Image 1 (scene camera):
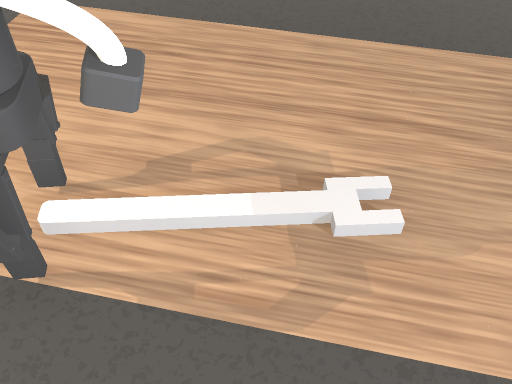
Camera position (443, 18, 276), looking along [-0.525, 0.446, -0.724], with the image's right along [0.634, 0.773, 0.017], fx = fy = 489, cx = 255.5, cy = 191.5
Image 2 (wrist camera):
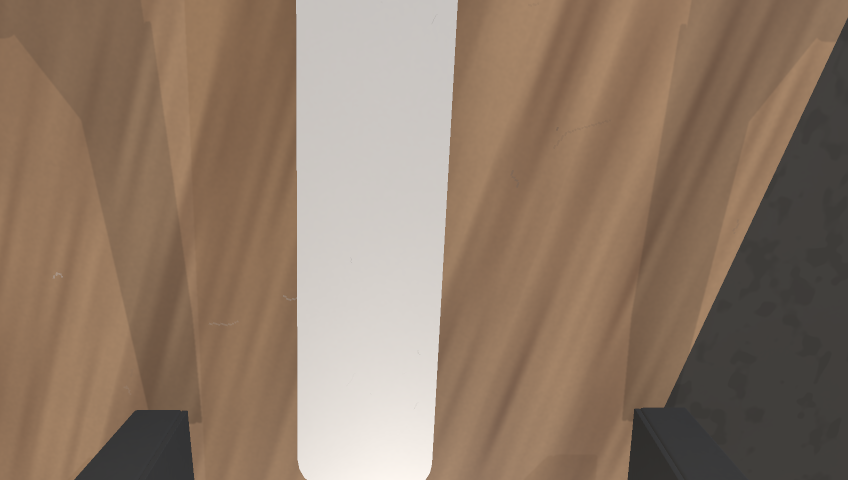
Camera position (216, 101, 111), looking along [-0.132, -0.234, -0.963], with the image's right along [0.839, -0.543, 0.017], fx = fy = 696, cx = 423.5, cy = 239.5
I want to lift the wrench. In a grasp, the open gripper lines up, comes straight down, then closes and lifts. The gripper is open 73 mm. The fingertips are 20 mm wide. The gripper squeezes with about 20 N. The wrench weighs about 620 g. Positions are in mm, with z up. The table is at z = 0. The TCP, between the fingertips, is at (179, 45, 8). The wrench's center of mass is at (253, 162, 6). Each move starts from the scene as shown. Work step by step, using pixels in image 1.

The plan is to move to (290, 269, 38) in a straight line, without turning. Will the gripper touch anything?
Path of the gripper's tip: (42, 224) to (381, 144)
Height above the table: 8 mm to 38 mm
Nothing is in the way.
Answer: No.

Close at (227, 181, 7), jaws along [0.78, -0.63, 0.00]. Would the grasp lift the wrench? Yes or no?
Open fingertips: (237, 147) and (236, 213)
Their height above the table: 7 mm
Way in: a finger hits the wrench at (222, 208).
Answer: No

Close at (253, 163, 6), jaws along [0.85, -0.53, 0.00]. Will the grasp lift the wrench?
Open fingertips: (234, 174) and (244, 248)
Their height above the table: 6 mm
Way in: clear.
The fingers overlap it by 6 mm from their tips.
Width at the pads: 22 mm
Once gripped, the pads press on it head-on.
Weight: about 620 g
Center of mass: (238, 209), 1 mm horizontally from the middle of where it's gripped
The pads can hold that.
Answer: Yes

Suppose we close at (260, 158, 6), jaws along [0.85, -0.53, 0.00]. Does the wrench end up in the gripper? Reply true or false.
Open fingertips: (234, 182) and (245, 259)
Their height above the table: 6 mm
Way in: clear.
The fingers overlap it by 6 mm from their tips.
Width at the pads: 22 mm
Once gripped, the pads press on it head-on.
Weight: about 620 g
Center of mass: (238, 209), 1 mm horizontally from the middle of where it's gripped
The pads can hold that.
Answer: true

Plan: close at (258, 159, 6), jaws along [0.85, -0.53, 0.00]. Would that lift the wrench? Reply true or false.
Open fingertips: (233, 180) and (244, 256)
Their height above the table: 6 mm
Way in: clear.
The fingers overlap it by 6 mm from their tips.
Width at the pads: 21 mm
Once gripped, the pads press on it head-on.
Weight: about 620 g
Center of mass: (238, 209), 1 mm horizontally from the middle of where it's gripped
The pads can hold that.
Answer: true

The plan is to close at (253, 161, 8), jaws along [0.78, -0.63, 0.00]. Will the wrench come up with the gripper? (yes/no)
Open fingertips: (238, 174) and (236, 249)
Their height above the table: 8 mm
Way in: clear.
The fingers overlap it by 5 mm from their tips.
Width at the pads: 21 mm
Once gripped, the pads press on it head-on.
Weight: about 620 g
Center of mass: (238, 209), 1 mm horizontally from the middle of where it's gripped
The pads can hold that.
Answer: yes

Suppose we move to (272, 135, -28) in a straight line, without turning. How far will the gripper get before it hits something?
Path of the gripper's tip: (42, 224) to (224, 272)
Height above the table: 8 mm to -28 mm
After 31 mm, a finger hits the table at (94, 278).
Answer: About 31 mm

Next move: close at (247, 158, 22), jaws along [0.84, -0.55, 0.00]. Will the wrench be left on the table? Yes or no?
Open fingertips: (224, 158) and (231, 232)
Their height above the table: 22 mm
Way in: clear.
Between the pads: nothing. They close 10 mm short of it.
Answer: Yes
